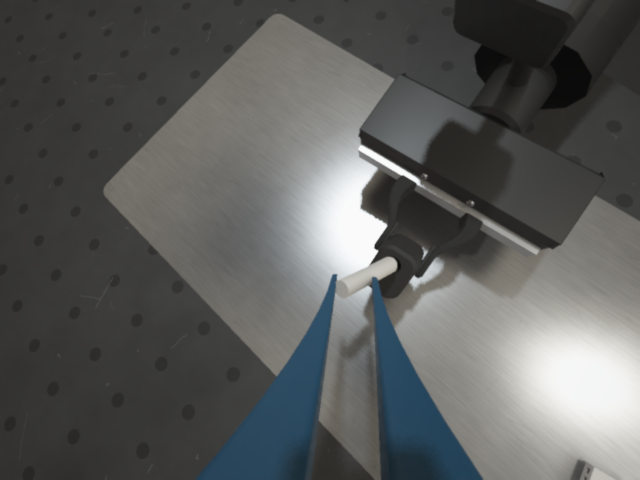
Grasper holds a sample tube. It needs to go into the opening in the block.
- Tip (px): x=390, y=264
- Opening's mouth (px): x=391, y=265
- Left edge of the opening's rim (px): x=381, y=263
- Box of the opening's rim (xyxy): [381, 256, 401, 274]
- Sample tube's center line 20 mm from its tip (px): x=371, y=274
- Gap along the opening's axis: 7.1 mm
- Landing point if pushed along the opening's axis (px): x=393, y=260
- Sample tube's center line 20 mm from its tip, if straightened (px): x=382, y=276
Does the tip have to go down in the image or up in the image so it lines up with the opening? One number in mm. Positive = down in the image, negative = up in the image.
3.6
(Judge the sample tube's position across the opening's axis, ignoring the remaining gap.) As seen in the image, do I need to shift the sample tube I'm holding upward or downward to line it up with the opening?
downward
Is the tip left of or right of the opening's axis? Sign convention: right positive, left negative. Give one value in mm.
1.1
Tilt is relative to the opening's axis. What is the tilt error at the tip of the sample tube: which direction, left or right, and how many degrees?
Right, 19°
